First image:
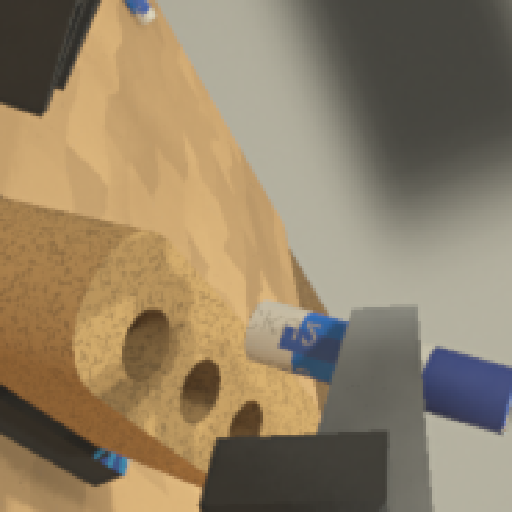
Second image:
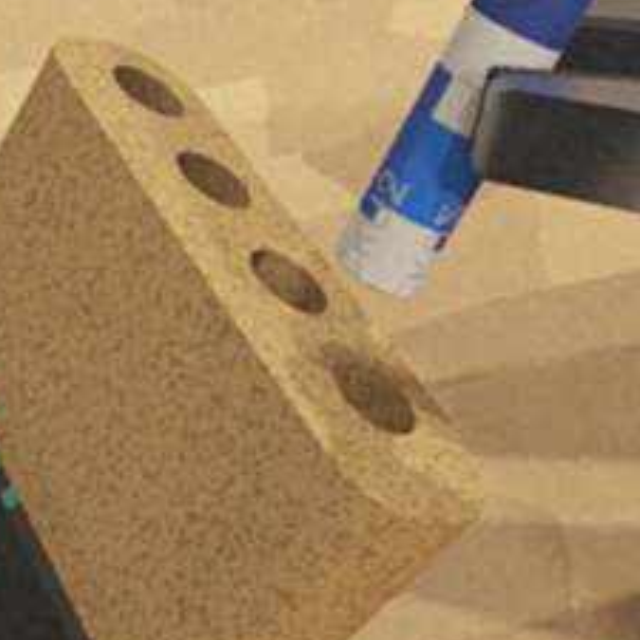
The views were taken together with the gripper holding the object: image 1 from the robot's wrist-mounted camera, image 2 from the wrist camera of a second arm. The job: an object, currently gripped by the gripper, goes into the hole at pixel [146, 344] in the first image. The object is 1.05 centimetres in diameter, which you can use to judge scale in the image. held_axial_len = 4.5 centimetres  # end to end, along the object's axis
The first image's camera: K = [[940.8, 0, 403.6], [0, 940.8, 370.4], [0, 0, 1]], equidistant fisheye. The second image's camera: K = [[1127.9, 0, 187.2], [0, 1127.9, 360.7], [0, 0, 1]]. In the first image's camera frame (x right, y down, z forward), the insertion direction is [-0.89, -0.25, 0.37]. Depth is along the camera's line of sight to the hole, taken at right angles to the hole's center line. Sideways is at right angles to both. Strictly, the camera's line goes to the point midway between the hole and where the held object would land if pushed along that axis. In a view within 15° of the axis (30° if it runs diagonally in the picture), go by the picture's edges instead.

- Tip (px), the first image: x=257, y=329
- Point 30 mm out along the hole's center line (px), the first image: x=298, y=393
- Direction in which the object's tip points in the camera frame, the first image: [-0.94, -0.27, 0.22]
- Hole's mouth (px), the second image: x=375, y=397
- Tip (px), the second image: x=374, y=272
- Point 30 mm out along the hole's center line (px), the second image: x=539, y=213
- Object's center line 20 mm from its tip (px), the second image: x=465, y=114
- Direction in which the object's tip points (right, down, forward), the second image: [-0.40, 0.79, 0.47]
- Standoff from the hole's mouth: 14.9 mm
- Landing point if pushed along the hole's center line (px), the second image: x=299, y=362
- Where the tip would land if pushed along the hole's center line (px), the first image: x=186, y=309
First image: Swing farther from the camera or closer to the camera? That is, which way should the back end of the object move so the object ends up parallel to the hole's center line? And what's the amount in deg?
9° closer
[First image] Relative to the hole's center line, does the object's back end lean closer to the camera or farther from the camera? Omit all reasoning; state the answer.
Farther
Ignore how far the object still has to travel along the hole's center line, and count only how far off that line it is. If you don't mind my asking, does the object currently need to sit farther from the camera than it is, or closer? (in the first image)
closer
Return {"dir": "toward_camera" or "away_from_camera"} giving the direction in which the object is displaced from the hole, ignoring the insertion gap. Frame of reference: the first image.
{"dir": "away_from_camera"}
